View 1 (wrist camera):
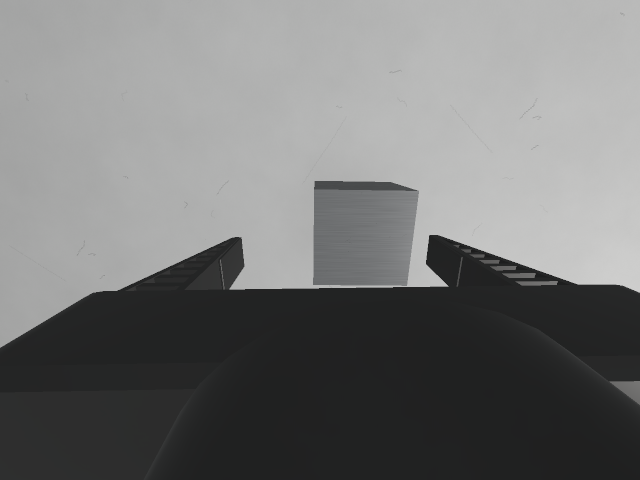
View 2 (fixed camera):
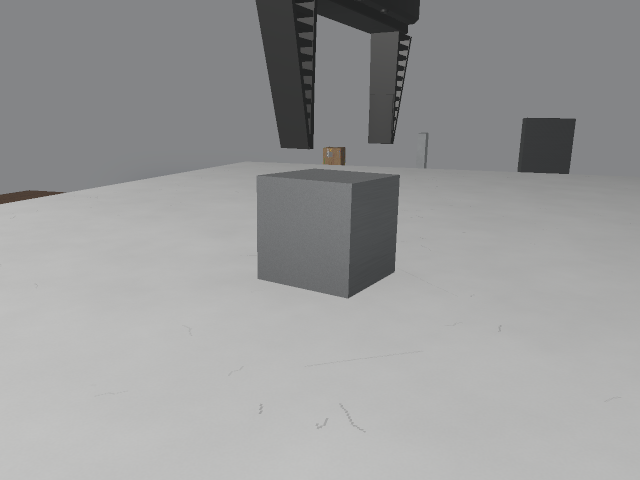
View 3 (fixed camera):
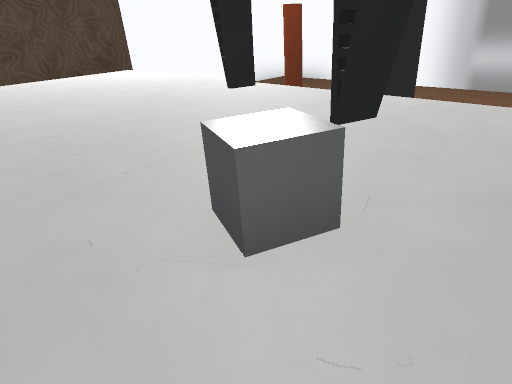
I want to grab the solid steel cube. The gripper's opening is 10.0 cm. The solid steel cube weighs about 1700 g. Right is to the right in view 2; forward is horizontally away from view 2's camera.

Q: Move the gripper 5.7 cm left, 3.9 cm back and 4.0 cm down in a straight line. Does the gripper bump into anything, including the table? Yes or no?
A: Yes
